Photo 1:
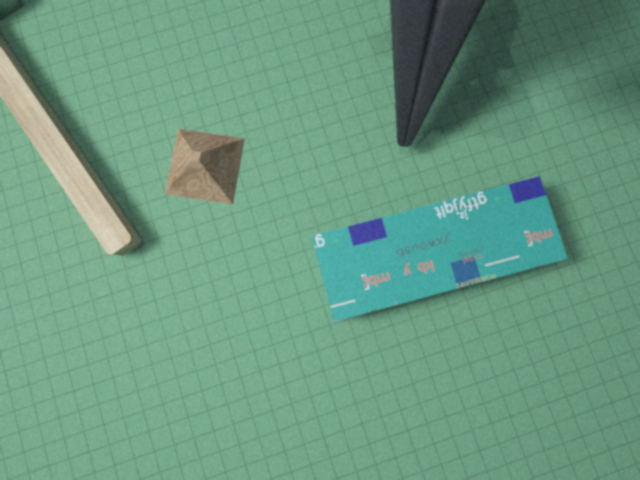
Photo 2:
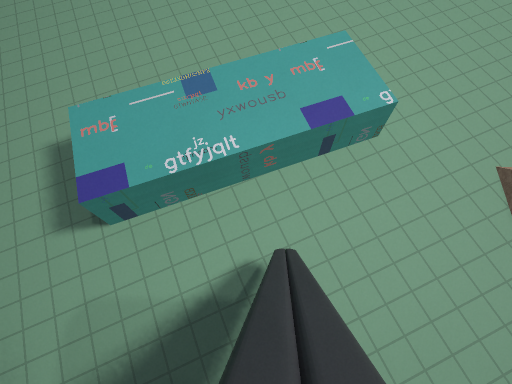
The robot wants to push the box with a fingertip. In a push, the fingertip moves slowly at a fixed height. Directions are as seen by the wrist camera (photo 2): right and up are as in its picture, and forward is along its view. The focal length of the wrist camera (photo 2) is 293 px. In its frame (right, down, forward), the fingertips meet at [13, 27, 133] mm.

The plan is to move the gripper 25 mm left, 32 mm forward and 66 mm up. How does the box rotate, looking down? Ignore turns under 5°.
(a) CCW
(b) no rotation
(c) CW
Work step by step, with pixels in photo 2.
The push goes from [284, 252] to [235, 122].
In photo 2, it goes mostly up.
The center of mass is at [233, 122].
The push's line passes through the center of mass.
Pushing up, through the center of mass, slides it with almost no turn.
Answer: b

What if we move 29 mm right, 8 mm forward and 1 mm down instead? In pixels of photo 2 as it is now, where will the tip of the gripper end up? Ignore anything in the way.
[342, 251]

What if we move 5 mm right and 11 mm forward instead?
[293, 248]

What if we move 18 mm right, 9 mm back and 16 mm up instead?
[328, 218]
